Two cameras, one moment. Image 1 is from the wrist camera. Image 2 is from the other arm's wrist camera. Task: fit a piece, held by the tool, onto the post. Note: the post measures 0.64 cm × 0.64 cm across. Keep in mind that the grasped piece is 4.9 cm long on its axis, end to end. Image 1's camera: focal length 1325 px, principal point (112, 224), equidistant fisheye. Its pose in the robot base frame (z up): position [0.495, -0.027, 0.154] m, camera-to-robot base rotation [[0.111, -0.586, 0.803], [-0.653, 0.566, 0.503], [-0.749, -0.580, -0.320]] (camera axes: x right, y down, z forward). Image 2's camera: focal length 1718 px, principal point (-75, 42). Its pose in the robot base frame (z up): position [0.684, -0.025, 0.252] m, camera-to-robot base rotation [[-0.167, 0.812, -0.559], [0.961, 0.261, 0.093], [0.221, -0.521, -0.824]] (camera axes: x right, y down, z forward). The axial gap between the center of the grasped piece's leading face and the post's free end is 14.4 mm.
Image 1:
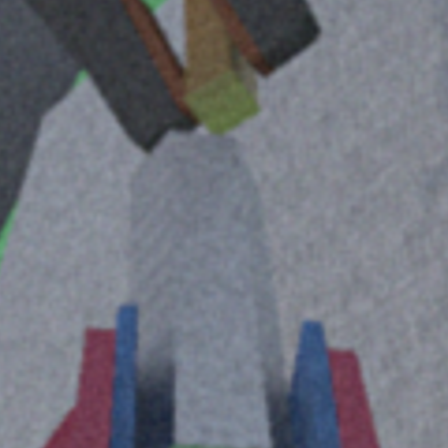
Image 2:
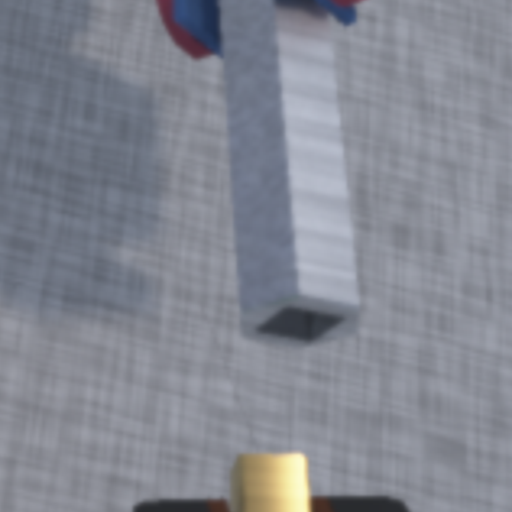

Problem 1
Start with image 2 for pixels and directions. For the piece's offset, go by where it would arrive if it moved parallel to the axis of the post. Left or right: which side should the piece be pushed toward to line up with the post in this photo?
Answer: left
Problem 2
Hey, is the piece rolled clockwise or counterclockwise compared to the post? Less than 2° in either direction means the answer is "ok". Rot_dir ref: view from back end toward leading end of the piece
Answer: Counterclockwise
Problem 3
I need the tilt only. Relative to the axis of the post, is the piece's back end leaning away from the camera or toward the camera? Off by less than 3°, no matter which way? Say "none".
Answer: none
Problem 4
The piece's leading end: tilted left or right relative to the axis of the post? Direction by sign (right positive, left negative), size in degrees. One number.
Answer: 1.1
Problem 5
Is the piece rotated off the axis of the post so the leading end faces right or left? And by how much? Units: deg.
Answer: Right, 1.1°
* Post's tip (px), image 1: (223, 104)
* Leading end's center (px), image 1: (195, 182)
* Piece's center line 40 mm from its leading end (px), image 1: (209, 430)
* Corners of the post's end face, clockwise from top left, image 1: (183, 98), (231, 68), (262, 111), (215, 140)
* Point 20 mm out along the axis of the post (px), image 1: (229, 194)
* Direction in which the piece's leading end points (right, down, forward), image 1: [0.03, -0.50, 0.87]
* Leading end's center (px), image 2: (299, 324)
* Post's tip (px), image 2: (267, 466)
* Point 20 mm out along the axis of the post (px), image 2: (258, 271)
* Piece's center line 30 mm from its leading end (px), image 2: (277, 64)
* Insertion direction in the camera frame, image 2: [-0.06, 0.84, -0.54]
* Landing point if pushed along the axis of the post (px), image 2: (308, 467)
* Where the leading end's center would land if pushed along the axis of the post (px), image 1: (193, 119)
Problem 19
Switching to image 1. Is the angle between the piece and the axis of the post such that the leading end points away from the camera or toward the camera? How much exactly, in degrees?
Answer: Away, 0.9°
